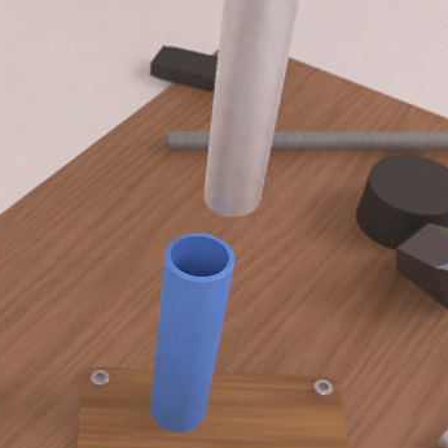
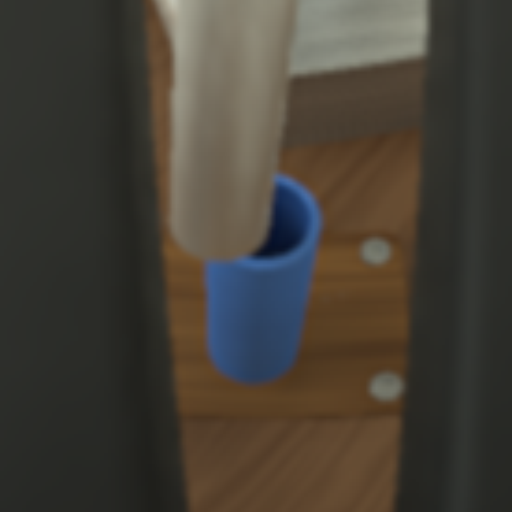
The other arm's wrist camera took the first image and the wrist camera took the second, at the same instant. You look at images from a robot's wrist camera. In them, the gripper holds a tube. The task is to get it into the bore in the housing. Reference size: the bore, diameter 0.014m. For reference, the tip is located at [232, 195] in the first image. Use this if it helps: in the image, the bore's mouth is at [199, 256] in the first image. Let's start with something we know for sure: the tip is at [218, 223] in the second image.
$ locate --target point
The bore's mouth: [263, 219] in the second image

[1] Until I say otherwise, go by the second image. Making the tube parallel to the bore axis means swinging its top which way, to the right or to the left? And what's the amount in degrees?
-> 2.1° left

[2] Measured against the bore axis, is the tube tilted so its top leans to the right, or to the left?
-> right

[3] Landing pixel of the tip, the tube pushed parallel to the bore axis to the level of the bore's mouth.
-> [218, 257]

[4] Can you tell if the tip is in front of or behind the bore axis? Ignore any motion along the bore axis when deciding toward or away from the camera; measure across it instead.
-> in front

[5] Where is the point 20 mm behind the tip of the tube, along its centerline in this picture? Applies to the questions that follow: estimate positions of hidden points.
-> [226, 139]

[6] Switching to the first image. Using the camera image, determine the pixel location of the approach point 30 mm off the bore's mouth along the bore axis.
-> [215, 148]

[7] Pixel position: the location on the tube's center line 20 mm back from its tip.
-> [242, 126]

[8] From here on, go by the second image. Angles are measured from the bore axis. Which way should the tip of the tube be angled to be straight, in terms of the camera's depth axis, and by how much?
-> Away from the camera, 7.8°

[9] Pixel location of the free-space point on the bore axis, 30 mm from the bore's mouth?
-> [270, 123]

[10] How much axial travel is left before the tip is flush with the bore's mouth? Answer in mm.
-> 12.8 mm

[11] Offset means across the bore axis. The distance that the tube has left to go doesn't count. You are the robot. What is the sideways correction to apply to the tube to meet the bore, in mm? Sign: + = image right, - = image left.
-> +6.1 mm

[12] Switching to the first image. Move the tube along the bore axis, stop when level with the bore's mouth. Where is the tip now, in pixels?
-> [224, 237]
